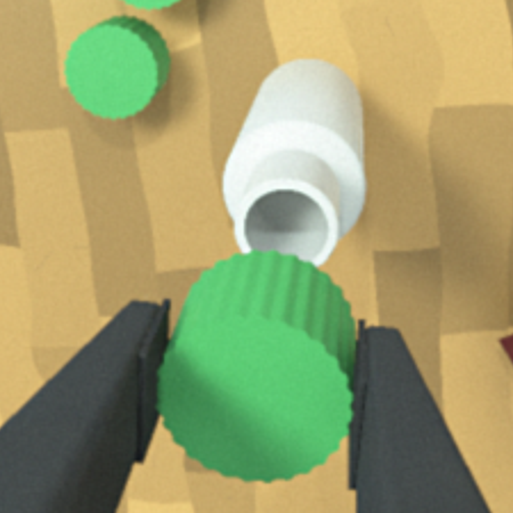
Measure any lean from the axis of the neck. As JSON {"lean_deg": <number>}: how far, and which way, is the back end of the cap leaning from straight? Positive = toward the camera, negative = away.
{"lean_deg": -4}
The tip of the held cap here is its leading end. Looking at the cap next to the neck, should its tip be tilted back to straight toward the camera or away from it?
Its tip should be tilted back away from the camera.
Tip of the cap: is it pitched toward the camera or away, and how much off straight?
Toward, 4°
